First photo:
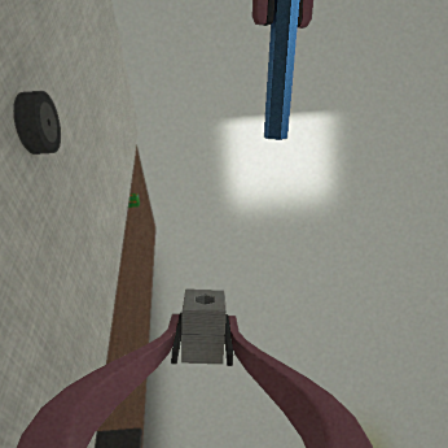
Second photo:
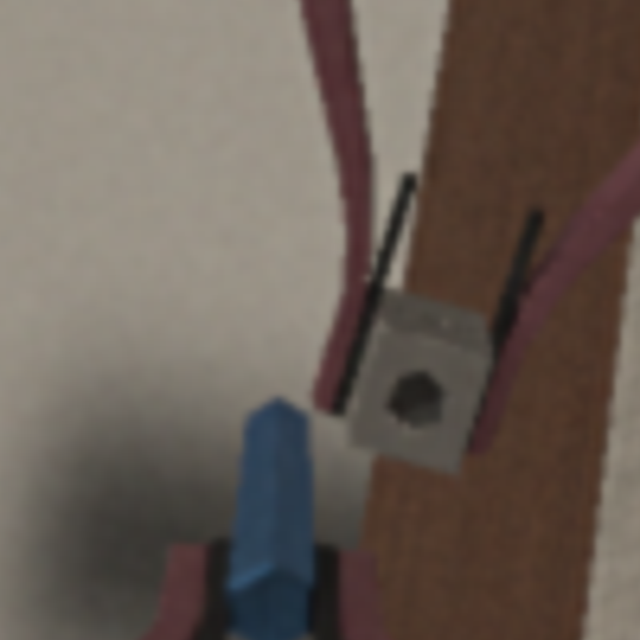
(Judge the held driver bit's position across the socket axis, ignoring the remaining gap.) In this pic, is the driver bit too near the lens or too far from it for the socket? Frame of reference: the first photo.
Too near
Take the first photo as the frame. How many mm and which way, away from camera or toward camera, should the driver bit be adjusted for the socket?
10 mm away from the camera.
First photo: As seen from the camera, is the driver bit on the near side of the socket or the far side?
near
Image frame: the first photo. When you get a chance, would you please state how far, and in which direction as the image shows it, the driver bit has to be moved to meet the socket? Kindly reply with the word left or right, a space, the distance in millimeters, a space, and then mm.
left 21 mm
